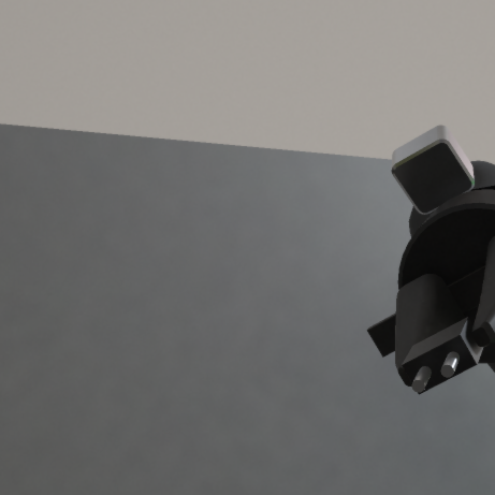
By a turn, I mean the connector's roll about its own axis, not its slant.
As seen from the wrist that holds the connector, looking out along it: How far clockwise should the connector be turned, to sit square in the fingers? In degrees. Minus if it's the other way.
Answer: 1
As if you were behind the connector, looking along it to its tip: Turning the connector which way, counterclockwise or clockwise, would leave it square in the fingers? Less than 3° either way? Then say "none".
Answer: none
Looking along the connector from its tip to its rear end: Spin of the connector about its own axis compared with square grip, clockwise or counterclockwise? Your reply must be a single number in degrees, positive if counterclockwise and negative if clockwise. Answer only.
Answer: -1
